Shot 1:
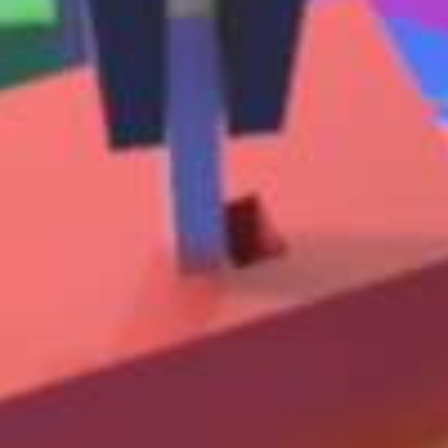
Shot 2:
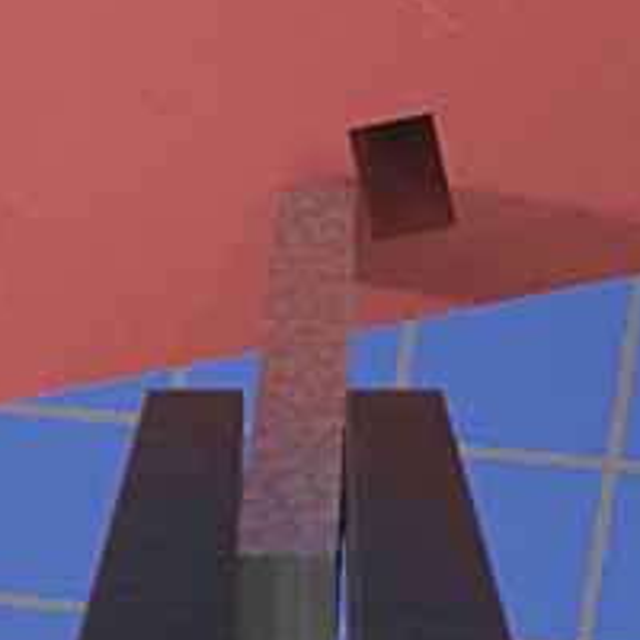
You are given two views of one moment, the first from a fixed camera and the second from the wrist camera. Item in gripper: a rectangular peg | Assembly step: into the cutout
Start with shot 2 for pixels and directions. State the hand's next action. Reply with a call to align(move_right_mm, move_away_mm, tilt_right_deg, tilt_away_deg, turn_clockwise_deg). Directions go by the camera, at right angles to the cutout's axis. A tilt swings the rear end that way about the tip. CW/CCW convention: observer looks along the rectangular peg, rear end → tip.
align(5.5, -2.4, 3, -1, -13)
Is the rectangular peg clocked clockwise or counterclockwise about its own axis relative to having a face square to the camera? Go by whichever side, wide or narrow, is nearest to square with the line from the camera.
counterclockwise
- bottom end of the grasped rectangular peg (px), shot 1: (195, 242)
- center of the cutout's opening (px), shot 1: (246, 231)
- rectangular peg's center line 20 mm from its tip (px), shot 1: (187, 96)
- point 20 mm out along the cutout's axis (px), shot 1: (252, 82)
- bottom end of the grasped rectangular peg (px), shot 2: (318, 237)
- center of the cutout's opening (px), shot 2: (402, 178)
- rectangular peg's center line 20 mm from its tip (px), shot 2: (302, 433)
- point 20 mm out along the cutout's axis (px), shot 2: (421, 356)
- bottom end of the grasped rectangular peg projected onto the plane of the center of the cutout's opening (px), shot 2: (318, 217)
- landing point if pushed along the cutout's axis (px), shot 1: (194, 260)
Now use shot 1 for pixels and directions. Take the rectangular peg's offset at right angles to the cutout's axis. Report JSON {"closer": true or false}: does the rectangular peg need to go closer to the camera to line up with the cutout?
{"closer": false}
